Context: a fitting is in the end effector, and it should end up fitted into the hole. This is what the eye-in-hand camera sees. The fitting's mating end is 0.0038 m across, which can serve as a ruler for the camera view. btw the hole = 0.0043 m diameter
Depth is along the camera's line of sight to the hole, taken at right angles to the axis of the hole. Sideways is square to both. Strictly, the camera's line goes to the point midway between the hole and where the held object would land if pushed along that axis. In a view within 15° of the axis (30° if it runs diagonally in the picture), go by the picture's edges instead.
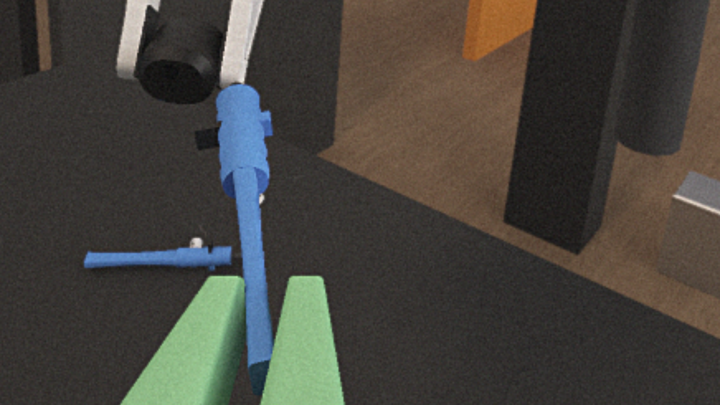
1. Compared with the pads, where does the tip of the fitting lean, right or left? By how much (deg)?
16.2 degrees left

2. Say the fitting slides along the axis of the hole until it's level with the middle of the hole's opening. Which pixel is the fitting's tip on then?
(237, 86)

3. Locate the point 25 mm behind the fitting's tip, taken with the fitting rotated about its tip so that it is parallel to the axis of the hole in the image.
(210, 154)

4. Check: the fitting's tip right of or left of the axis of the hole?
right

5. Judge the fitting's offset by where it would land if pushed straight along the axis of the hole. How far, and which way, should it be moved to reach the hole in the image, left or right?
15.6 mm left

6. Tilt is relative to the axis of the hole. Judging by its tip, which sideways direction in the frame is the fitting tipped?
Left

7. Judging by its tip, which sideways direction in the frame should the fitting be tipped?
Right

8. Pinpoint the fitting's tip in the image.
(236, 87)

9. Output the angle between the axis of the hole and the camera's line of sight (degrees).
37.0

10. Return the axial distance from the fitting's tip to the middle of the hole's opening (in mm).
0.7

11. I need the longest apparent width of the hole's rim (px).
19

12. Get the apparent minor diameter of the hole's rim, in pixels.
15

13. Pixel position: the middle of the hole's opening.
(169, 72)

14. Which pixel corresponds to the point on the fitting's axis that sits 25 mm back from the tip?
(243, 157)

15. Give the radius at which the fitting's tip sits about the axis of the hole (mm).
16.0
